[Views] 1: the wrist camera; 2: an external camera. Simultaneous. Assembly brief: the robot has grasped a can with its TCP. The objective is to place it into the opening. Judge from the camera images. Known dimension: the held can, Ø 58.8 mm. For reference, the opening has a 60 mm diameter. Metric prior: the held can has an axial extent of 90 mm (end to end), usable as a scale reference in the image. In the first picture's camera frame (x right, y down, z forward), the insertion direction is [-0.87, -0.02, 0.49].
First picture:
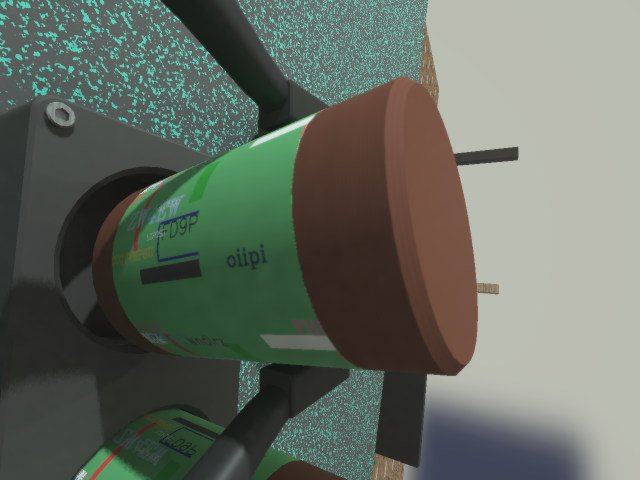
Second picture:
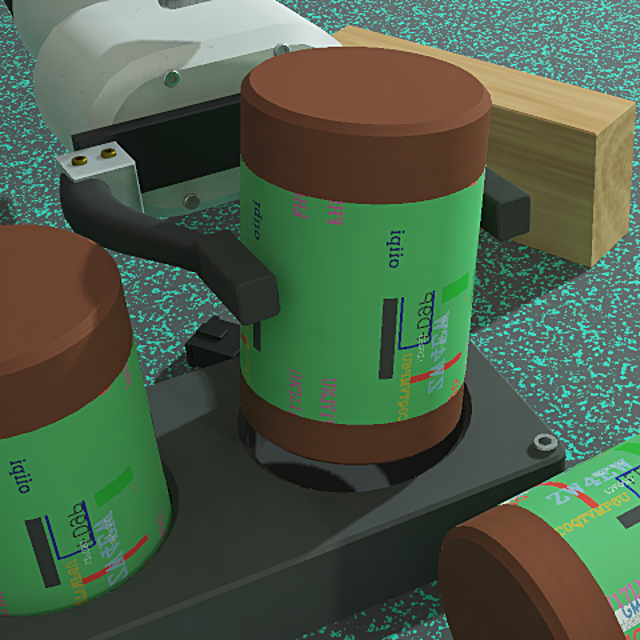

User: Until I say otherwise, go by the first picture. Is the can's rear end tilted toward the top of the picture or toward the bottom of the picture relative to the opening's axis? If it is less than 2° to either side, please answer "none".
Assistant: Up

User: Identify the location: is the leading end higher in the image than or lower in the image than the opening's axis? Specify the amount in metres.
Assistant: 0.0022 m lower

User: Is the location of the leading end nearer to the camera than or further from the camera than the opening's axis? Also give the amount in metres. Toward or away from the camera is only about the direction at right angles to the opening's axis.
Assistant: 0.0042 m further

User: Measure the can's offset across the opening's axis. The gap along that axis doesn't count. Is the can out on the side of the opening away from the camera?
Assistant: Yes

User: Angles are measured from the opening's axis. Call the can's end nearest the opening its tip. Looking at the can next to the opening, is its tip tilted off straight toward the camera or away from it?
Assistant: Its tip is tilted off away from the camera.

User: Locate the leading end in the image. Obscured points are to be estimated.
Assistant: x=183, y=266

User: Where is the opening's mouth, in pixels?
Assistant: x=163, y=259

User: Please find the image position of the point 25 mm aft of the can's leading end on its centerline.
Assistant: x=232, y=258

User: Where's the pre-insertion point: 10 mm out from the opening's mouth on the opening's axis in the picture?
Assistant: x=182, y=260

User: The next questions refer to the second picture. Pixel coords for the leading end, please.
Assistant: x=351, y=405

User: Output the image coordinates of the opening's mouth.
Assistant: x=354, y=410

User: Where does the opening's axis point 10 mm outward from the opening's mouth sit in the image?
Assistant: x=352, y=381

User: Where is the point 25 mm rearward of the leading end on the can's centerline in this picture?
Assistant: x=355, y=324

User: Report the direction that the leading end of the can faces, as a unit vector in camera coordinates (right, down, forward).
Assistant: [-0.08, 0.87, 0.48]

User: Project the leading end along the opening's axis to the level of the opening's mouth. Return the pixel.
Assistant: x=353, y=421

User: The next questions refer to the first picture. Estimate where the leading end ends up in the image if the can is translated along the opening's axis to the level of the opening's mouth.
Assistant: x=173, y=266

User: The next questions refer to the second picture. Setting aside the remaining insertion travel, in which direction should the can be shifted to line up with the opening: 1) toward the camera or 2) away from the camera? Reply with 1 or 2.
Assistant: 2

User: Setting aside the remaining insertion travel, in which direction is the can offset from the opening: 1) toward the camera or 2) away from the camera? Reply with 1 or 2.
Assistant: 1
